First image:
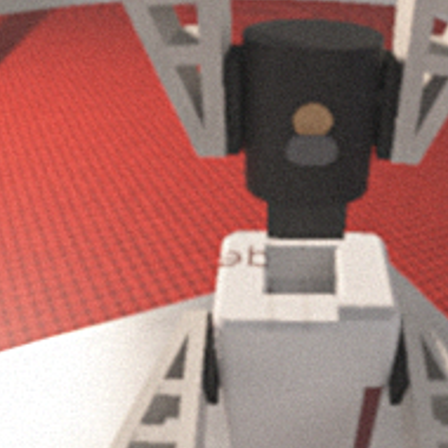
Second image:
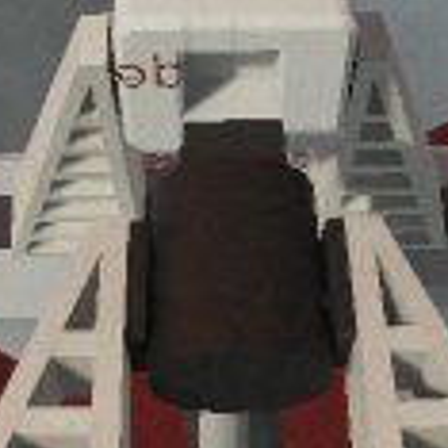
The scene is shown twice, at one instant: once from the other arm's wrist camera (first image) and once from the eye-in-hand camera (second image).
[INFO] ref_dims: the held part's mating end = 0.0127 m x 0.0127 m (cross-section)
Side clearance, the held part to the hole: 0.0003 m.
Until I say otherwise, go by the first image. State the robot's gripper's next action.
It's lined up and straight, so push it straight in.
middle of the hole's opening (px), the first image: [303, 268]
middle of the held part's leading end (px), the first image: [304, 219]
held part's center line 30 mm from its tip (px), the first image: [312, 50]
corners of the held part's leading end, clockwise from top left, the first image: [270, 200], [337, 201], [342, 240], [268, 239]
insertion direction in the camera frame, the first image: [-0.04, 0.73, 0.68]
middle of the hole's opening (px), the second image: [230, 88]
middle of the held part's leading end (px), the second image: [231, 149]
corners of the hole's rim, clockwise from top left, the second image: [180, 55], [280, 53], [276, 118], [183, 119]
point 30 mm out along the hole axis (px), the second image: [237, 278]
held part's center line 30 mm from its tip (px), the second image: [239, 361]
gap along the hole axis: 10.8 mm
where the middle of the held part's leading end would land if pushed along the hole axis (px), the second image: [229, 87]
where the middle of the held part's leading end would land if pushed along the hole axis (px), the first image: [302, 268]
